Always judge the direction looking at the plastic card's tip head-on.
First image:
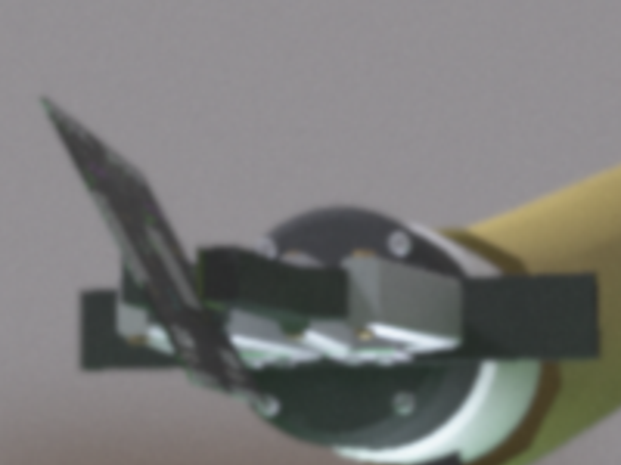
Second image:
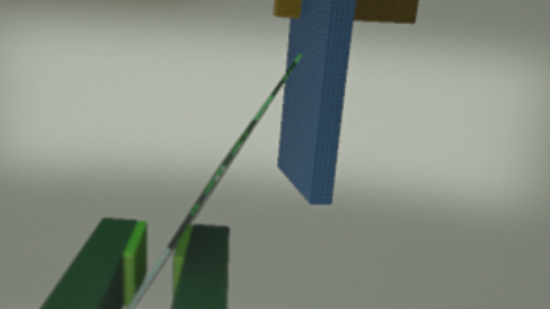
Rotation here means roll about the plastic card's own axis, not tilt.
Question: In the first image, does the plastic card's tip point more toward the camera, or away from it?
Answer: toward
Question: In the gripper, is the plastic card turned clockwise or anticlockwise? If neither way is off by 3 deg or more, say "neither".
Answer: anticlockwise
